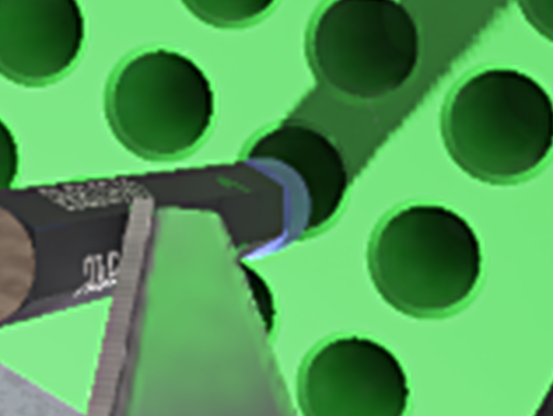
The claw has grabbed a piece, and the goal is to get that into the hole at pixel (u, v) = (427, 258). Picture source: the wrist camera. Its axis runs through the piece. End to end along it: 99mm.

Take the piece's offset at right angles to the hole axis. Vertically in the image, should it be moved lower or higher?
Lower
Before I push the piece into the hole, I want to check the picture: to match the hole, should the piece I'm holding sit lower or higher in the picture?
lower
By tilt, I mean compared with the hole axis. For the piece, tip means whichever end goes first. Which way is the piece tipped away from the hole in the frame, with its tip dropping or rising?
dropping
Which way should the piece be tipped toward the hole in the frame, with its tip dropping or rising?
rising
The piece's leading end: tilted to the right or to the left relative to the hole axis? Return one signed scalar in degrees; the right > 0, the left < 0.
-1
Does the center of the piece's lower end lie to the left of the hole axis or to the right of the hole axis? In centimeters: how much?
left, 1.83 cm
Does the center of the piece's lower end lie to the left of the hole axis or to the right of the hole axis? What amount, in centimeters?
left, 1.83 cm
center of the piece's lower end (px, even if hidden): [265, 205]
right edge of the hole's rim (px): [480, 261]
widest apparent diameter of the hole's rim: 109 px
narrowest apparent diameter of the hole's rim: 103 px
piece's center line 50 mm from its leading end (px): [125, 233]
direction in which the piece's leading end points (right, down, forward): [0.22, 0.05, 0.97]
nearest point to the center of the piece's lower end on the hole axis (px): [424, 262]
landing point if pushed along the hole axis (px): [269, 202]
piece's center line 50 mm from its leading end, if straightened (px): [119, 302]
